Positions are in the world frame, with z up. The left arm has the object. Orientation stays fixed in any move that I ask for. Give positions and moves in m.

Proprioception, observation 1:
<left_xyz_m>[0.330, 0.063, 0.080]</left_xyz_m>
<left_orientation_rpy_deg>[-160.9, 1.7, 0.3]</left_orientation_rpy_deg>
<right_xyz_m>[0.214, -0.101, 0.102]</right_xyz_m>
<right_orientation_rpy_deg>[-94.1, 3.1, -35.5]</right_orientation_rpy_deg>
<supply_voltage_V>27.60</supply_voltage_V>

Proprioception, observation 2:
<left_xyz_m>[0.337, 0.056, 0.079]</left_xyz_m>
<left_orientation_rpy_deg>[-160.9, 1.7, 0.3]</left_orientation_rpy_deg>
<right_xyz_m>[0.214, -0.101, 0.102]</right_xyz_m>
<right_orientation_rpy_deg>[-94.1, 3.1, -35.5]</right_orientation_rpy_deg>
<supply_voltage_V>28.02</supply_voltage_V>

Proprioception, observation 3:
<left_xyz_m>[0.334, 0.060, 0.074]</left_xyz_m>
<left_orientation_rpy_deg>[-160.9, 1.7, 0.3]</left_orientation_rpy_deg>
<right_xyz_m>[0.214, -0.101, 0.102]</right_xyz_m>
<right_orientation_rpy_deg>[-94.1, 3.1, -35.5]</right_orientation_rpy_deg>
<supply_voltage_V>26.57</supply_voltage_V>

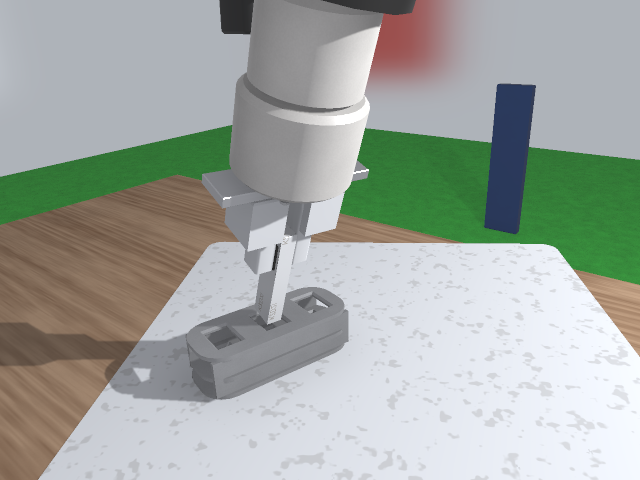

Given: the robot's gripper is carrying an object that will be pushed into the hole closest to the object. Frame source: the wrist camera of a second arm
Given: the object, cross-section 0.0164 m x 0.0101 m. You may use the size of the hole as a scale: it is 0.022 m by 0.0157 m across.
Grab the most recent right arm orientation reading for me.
[-94.1, 3.1, -35.5]

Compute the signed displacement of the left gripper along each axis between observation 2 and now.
[-0.003, 0.004, -0.005]

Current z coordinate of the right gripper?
0.102

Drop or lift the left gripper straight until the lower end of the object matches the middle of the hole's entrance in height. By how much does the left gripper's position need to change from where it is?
[0.000, 0.000, -0.003]
